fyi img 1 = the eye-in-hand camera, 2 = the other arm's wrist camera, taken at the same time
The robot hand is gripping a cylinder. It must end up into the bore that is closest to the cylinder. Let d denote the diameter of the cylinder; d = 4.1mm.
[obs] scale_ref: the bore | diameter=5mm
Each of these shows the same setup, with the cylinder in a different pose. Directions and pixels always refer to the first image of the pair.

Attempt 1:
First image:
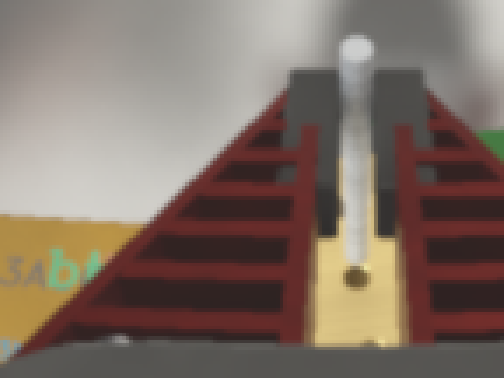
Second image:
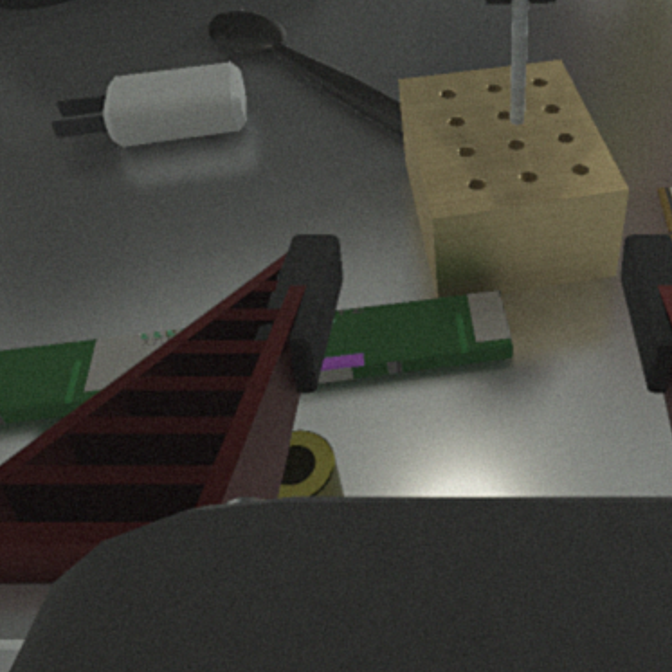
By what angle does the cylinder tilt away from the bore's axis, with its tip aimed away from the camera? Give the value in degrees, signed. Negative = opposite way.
0
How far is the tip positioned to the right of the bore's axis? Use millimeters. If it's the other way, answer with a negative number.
0.0
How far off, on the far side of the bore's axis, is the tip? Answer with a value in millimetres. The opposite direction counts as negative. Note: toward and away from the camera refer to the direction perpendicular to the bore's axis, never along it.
0.0
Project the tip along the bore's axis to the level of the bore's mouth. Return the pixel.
(357, 276)
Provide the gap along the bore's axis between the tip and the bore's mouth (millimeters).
8.6

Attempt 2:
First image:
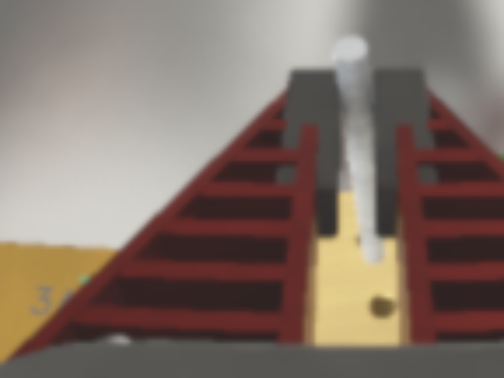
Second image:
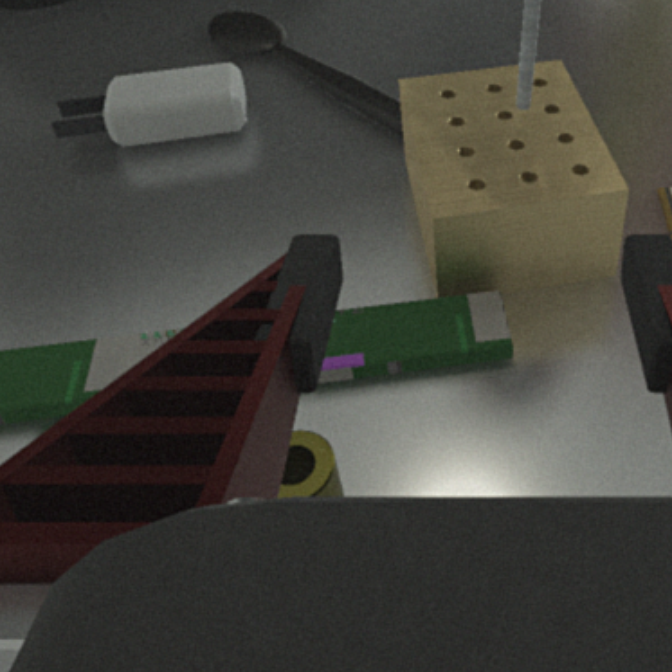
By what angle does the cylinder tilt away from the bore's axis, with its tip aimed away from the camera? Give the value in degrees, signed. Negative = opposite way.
0
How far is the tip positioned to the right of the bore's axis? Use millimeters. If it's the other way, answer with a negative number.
-1.3
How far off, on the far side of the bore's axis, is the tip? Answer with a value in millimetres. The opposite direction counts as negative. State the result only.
2.6
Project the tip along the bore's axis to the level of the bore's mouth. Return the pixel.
(375, 293)
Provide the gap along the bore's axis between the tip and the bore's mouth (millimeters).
15.6

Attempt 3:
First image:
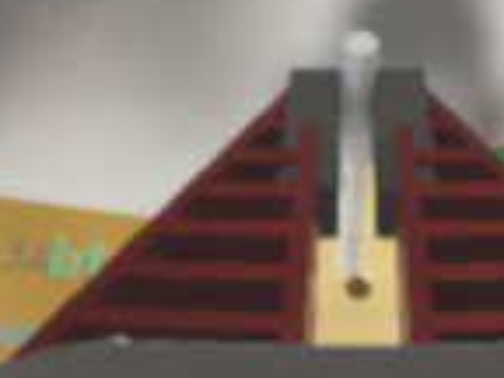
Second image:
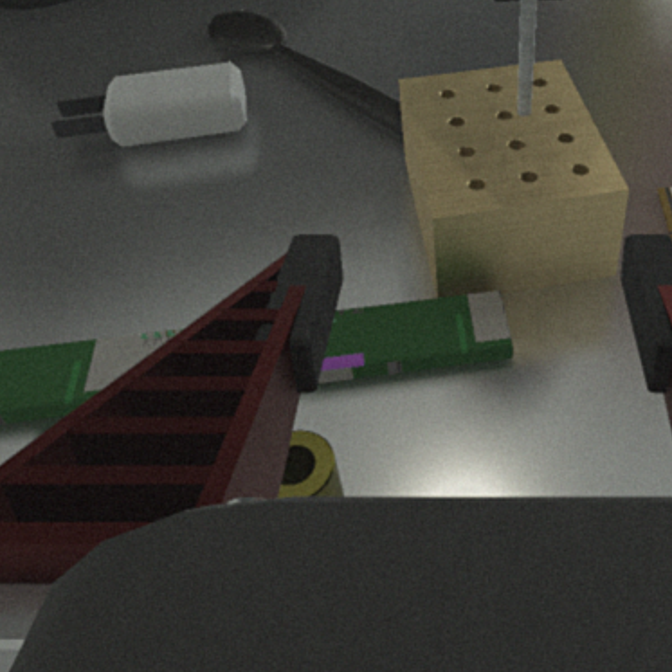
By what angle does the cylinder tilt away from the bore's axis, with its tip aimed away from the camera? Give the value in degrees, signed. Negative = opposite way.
-4
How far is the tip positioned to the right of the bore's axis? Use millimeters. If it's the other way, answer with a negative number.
-2.1
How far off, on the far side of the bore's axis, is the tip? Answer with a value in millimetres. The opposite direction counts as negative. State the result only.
-1.7
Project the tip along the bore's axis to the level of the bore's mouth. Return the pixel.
(346, 294)
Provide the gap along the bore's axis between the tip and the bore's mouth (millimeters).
10.3

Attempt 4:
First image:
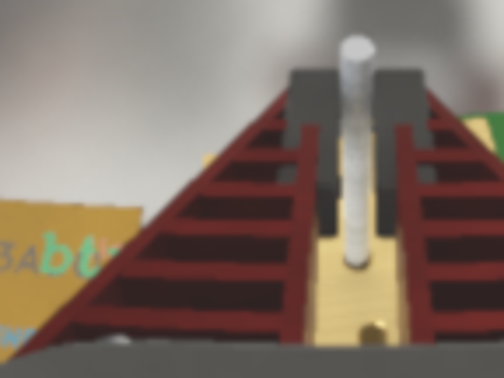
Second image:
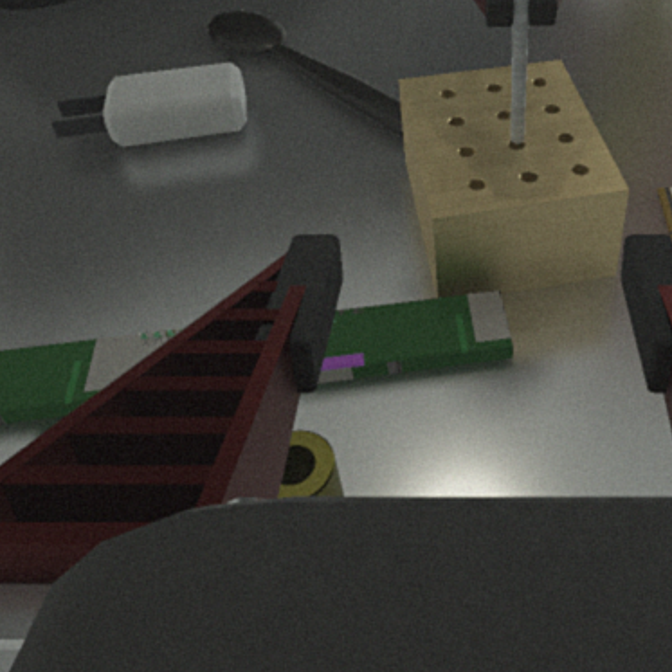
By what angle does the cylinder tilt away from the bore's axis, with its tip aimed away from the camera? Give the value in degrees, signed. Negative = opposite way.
0
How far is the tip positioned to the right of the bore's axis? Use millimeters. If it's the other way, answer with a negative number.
-0.3
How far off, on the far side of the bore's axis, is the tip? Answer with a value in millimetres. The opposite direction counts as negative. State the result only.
-0.2
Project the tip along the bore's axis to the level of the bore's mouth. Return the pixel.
(356, 259)
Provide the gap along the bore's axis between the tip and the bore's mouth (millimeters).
2.0
